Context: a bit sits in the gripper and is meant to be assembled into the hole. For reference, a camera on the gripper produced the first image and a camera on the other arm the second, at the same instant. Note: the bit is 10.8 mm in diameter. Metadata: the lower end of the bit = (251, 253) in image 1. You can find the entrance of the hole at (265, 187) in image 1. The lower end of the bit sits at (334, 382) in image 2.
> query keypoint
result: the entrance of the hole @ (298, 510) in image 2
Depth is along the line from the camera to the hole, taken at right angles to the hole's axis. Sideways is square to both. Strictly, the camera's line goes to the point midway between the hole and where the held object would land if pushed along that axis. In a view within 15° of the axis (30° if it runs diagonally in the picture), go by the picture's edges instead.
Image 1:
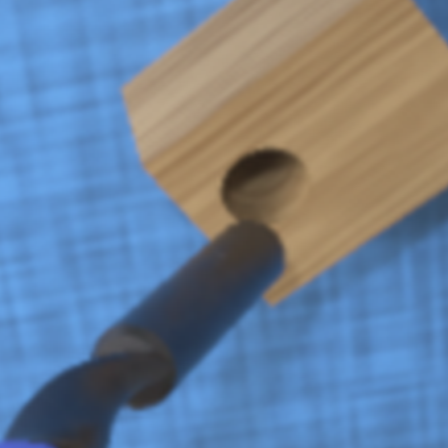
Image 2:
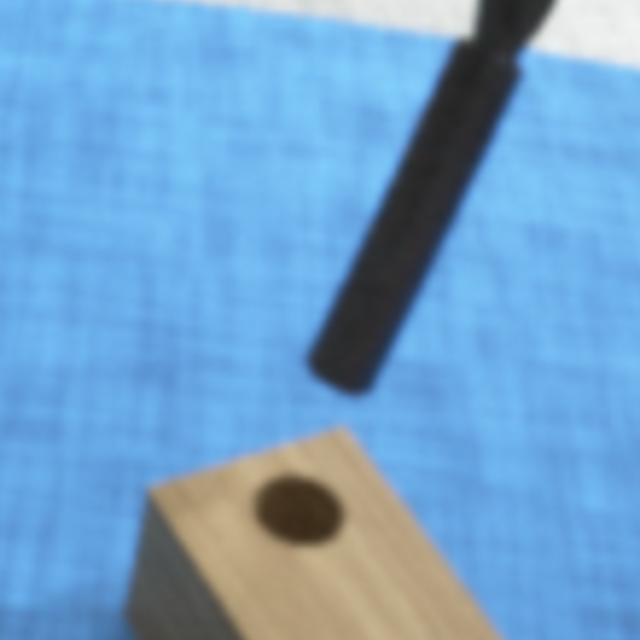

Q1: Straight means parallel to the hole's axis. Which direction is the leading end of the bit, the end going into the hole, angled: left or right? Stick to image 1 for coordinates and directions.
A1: right

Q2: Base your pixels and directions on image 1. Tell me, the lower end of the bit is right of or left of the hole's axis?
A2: Left

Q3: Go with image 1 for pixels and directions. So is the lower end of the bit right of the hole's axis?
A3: No

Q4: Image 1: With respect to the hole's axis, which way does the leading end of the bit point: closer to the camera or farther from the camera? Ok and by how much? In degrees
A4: Farther, 23 degrees
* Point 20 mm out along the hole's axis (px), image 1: (291, 251)
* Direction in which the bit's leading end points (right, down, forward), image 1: [0.50, -0.27, 0.82]
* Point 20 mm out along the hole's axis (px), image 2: (325, 415)
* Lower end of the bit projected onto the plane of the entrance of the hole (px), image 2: (306, 481)
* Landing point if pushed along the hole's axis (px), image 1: (227, 187)
